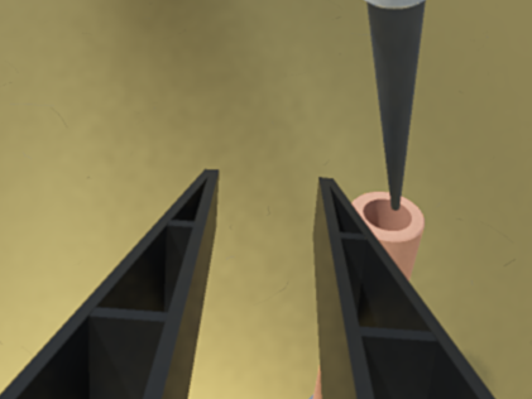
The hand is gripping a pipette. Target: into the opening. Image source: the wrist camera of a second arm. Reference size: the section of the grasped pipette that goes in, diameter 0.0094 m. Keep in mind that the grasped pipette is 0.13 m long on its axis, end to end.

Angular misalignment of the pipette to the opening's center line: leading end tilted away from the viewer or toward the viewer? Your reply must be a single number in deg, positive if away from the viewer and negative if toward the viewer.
+14.9
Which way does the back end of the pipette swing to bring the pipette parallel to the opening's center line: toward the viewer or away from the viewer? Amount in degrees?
Away, 14.9°
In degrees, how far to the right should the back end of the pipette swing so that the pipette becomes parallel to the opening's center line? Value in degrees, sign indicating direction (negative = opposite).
+8.1
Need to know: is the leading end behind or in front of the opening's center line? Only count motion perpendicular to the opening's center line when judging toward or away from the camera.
In front
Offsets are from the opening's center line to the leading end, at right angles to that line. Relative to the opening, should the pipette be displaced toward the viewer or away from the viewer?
Away from the viewer
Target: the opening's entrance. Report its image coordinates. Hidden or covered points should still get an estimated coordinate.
(387, 214)
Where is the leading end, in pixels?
(395, 207)
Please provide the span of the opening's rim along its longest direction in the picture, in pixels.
50 px
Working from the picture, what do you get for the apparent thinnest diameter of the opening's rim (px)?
31 px
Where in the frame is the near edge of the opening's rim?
(383, 230)
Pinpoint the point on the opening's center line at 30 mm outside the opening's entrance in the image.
(412, 106)
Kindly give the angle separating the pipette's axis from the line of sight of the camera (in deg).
37.7°
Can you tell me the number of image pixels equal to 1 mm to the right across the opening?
4.4
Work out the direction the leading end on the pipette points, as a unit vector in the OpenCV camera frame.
[0.12, 0.70, 0.71]
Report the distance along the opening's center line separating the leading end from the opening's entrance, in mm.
14.5 mm
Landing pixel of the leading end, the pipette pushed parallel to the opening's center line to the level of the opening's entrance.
(383, 258)
